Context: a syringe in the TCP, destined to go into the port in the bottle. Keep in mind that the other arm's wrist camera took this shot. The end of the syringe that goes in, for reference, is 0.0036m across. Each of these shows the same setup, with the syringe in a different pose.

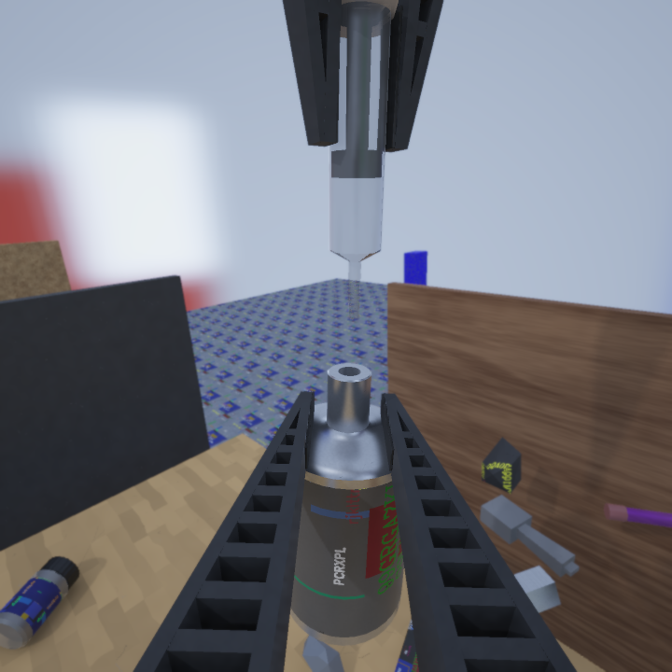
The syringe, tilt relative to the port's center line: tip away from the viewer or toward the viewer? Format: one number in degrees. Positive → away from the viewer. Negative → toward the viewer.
2

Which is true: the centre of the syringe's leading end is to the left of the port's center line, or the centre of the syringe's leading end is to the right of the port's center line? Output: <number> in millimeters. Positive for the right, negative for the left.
0.7

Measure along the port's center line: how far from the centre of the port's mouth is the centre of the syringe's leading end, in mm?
17.5 mm

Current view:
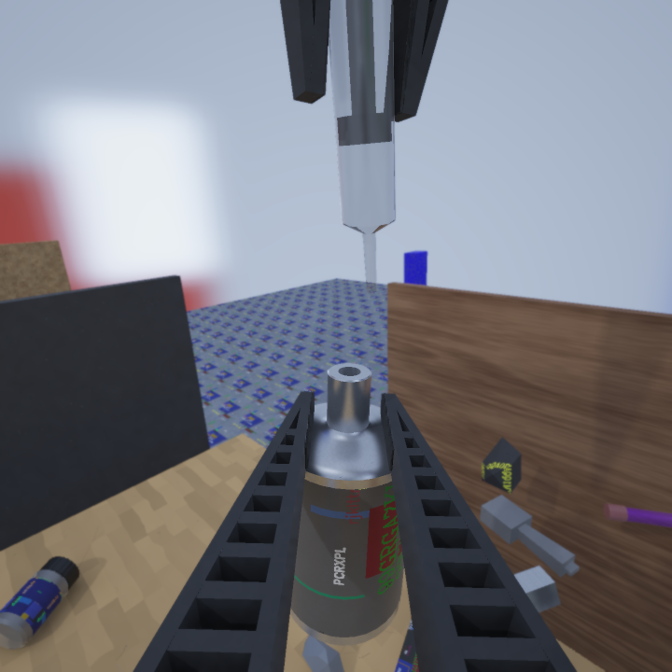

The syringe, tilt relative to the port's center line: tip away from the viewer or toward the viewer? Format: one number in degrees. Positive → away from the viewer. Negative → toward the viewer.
8

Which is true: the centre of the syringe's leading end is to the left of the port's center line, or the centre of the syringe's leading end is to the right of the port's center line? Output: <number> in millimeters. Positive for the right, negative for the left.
5.6

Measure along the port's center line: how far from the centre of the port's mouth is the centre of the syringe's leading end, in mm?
25.5 mm

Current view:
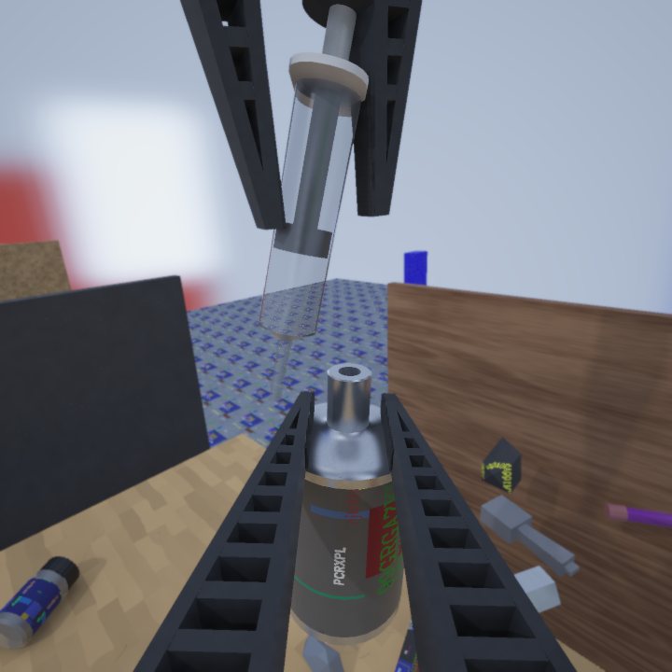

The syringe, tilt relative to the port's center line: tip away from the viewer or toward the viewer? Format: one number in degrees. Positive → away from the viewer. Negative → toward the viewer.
-4

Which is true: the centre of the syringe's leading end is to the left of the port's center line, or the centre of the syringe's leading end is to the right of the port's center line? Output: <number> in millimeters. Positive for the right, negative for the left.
-21.1

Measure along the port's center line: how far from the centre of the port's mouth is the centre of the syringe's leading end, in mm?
0.6 mm

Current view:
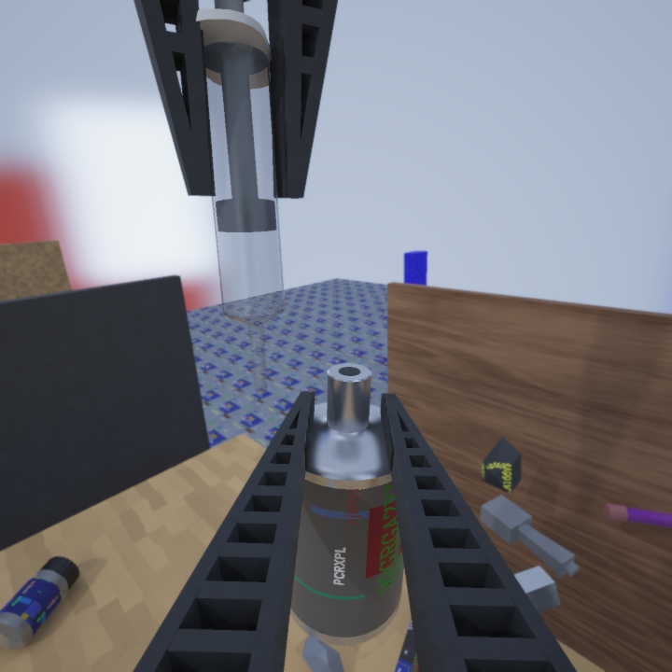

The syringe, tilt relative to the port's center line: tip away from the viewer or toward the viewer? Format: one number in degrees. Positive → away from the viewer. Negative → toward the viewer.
-7

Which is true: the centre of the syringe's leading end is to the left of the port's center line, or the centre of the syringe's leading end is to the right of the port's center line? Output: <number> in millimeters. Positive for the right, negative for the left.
-24.1

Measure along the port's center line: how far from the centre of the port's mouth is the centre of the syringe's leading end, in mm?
5.2 mm

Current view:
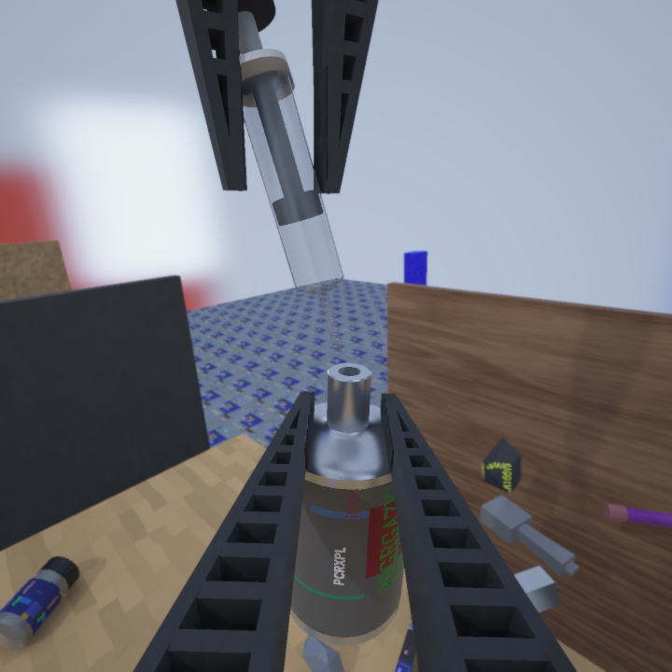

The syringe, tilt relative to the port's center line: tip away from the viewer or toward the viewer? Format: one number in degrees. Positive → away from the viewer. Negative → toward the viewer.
-4

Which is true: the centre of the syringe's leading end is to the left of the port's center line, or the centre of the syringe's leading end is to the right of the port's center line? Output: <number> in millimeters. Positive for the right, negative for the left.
-3.4

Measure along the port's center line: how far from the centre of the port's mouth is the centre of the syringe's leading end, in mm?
8.5 mm

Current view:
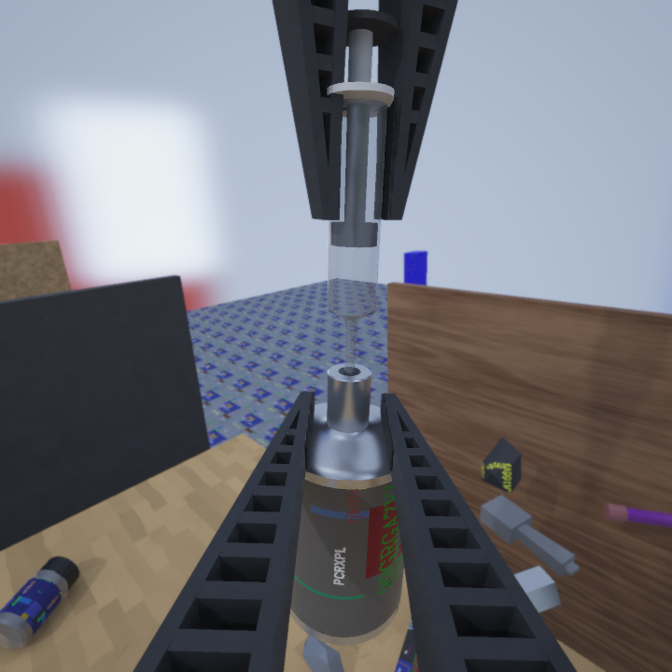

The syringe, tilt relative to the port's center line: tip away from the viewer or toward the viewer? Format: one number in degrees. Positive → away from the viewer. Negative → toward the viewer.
0

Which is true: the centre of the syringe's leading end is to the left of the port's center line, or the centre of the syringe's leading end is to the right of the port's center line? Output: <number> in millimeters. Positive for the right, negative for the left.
0.0

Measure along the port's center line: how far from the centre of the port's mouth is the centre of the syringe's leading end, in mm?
0.2 mm
